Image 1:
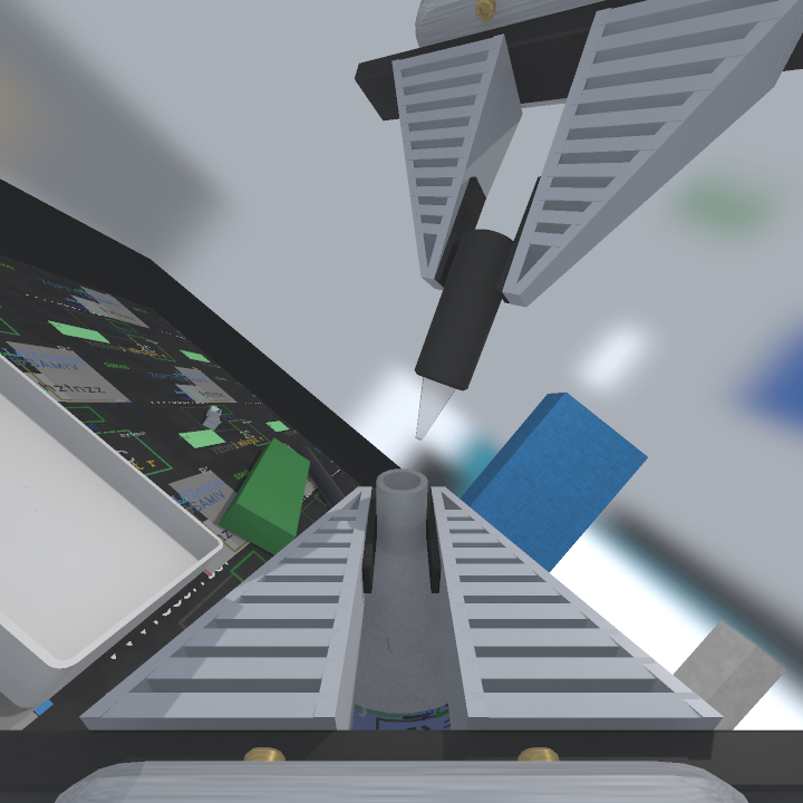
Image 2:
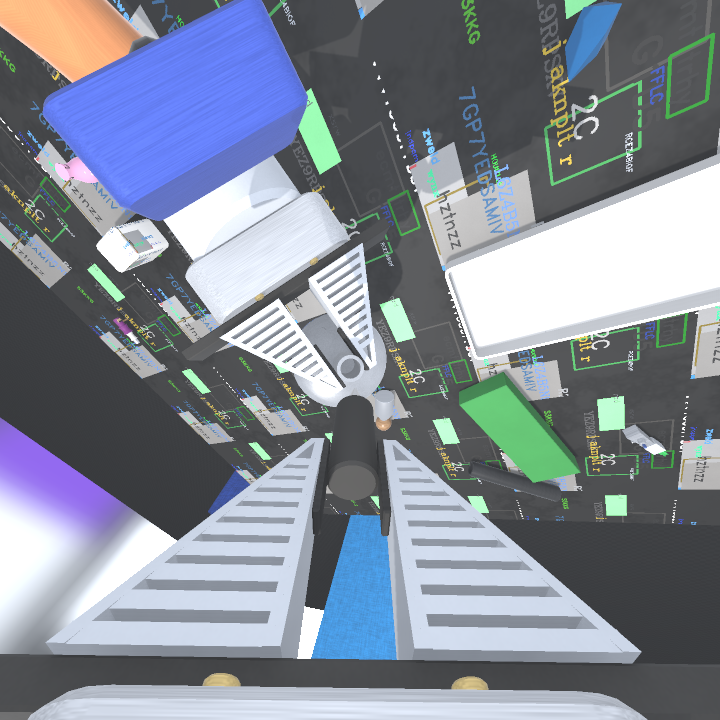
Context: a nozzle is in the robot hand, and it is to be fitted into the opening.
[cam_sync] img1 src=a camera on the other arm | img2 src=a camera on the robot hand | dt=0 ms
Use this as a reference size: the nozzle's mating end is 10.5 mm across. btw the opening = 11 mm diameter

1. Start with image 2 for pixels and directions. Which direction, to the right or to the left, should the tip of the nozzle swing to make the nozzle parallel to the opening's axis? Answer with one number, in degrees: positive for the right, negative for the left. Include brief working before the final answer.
Tip at (355, 390)
50 mm back along its center line: (353, 460)
If it were straight, that would be at (383, 421)
The difference has a component of 27.8 px to the left
At about 2.84 px/mm, that's 27.8 / 2.84 = 9.8 mm
Its tail end leans asin(9.8 / 50) = 11° that way, so its tip points to the right
Answer: -11
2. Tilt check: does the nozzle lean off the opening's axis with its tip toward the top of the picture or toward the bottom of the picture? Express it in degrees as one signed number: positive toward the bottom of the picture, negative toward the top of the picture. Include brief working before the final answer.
Tip at (355, 390)
50 mm back along its center line: (353, 460)
If it were straight, that would be at (383, 421)
The difference has a component of 39.6 px toward the bottom of the picture
At about 2.79 px/mm, that's 39.6 / 2.79 = 14.2 mm
Its tail end leans asin(14.2 / 50) = 16° that way, so its tip points toward the top of the picture
Answer: -16
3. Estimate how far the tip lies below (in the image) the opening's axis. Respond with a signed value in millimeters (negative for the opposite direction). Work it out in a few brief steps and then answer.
Tip at (355, 390), opening at (350, 368)
Gap along the axis ≈ 9.5 mm
Pushed straight in, it lands at (351, 386)
Its miss has a component of 17.8 px toward the bottom of the picture
Scale that way ≈ 1.83 px/mm
Offset = 17.8 / 1.83 = 9.7 mm
Answer: +9.7
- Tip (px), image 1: (418, 438)
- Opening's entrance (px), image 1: (402, 480)
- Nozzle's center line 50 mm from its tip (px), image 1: (478, 278)
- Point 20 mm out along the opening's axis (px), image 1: (403, 414)
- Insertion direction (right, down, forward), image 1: [-0.01, 0.97, 0.26]
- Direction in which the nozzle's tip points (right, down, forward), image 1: [-0.33, 0.93, 0.12]
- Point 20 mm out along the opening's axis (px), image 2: (358, 374)
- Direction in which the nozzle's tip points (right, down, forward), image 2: [0.00, -0.39, 0.92]
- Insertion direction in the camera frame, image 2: [-0.21, -0.11, 0.97]
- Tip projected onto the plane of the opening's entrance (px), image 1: (417, 467)
